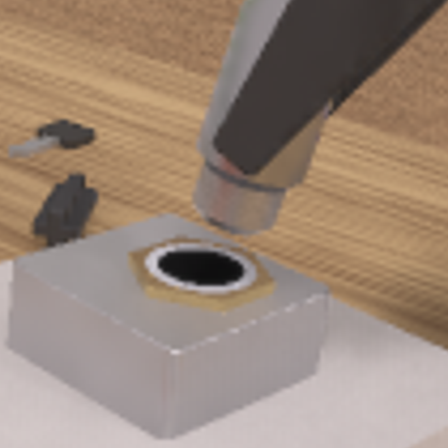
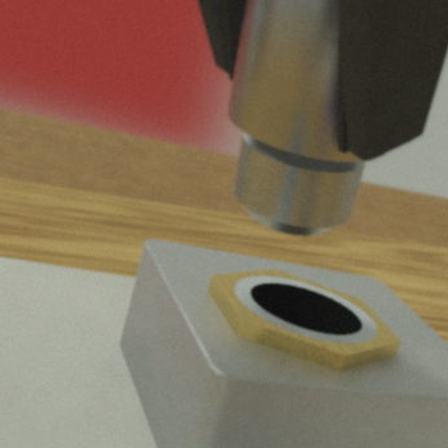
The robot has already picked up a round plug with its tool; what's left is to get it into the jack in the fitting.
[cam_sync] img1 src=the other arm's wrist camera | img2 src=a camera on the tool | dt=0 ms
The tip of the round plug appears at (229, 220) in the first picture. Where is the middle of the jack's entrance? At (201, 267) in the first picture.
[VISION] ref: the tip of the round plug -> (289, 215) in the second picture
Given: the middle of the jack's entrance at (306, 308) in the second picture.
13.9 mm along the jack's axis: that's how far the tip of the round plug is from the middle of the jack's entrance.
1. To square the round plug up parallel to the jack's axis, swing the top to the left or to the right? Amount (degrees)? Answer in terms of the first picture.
11° left

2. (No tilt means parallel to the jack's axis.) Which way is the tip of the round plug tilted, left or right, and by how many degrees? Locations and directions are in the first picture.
Left, 11 degrees

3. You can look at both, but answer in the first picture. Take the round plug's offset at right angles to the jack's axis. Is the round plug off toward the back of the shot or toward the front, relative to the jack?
Toward the front

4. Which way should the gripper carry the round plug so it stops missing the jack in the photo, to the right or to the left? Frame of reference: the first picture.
It should carry it to the left.
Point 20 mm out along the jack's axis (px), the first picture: (212, 181)
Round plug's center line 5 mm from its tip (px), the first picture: (236, 199)
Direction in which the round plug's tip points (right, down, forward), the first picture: [-0.29, 0.93, 0.23]
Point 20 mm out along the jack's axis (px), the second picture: (346, 190)
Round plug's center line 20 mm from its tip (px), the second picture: (318, 86)
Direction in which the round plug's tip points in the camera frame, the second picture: [-0.22, 0.82, 0.53]
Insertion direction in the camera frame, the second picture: [-0.31, 0.88, 0.37]
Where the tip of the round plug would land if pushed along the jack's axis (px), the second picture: (263, 298)
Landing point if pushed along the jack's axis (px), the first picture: (221, 281)
